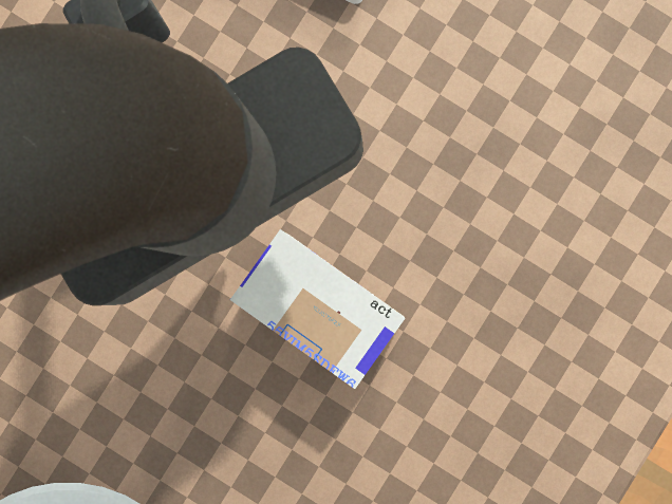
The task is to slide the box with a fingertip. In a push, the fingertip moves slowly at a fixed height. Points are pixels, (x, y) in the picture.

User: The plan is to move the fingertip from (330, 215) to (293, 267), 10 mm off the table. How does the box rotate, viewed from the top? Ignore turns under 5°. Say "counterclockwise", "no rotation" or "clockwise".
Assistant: counterclockwise
